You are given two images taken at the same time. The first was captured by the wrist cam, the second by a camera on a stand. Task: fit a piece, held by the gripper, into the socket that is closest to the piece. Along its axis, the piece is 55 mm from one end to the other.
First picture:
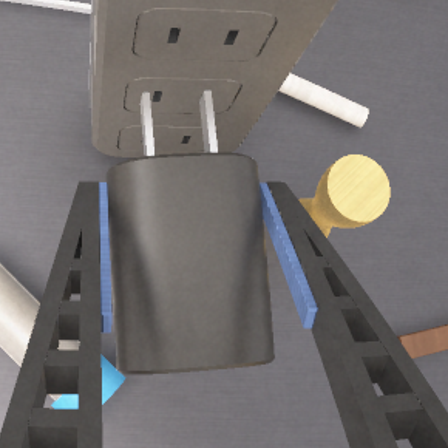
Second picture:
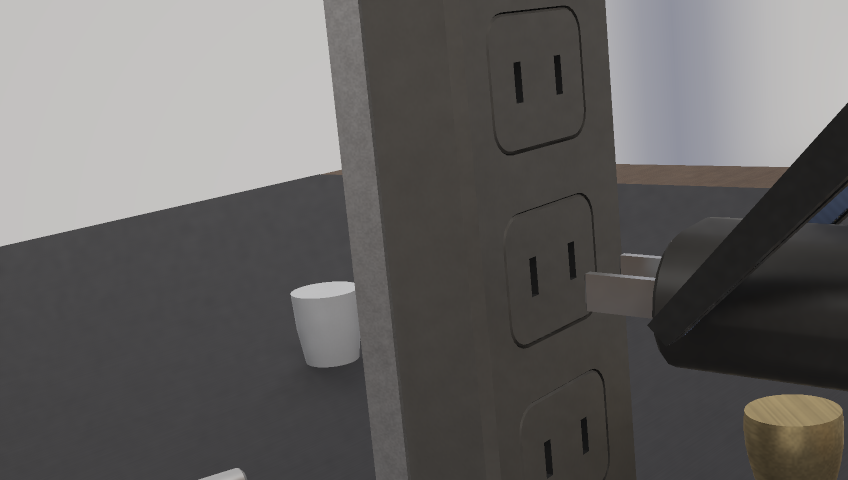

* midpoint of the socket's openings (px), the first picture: (202, 36)
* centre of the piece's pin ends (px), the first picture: (174, 95)
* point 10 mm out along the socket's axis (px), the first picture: (205, 78)
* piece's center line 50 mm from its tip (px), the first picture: (194, 340)
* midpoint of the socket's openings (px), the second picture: (553, 268)
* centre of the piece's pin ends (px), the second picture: (604, 281)
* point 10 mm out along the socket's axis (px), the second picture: (602, 271)
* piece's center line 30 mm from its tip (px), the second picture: (781, 299)
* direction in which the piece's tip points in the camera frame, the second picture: [-0.81, -0.07, 0.58]
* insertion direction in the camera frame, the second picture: [-0.78, -0.05, 0.63]
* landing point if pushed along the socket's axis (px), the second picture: (532, 275)
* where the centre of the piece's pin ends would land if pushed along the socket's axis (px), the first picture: (171, 35)
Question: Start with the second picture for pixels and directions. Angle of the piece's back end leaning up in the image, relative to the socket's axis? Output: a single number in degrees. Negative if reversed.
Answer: -1
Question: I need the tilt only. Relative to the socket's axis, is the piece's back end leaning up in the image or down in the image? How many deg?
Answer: down, 1°
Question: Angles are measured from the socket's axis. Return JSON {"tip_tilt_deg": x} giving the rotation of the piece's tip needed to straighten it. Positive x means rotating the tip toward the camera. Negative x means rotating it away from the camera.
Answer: {"tip_tilt_deg": -4}
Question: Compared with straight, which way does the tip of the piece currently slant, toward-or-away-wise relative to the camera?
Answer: Toward the camera
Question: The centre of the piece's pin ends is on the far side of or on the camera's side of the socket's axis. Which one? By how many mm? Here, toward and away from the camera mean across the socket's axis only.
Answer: camera's side, 6.6 mm
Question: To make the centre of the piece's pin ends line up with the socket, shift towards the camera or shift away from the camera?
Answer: away
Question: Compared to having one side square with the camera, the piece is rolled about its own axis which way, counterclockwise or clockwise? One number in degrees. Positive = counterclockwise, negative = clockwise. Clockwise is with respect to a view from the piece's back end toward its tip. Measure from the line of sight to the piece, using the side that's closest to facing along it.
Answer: 17
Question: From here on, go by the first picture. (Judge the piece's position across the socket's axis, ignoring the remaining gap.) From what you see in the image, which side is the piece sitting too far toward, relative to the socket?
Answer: The left
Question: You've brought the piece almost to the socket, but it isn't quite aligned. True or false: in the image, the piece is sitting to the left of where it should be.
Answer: True
